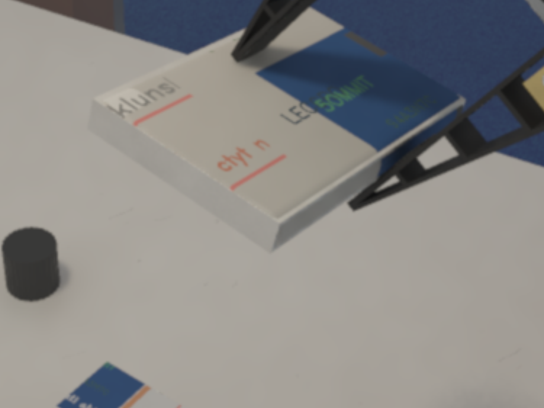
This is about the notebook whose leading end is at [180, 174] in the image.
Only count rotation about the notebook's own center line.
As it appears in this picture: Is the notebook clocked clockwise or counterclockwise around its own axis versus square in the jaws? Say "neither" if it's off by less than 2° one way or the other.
counterclockwise
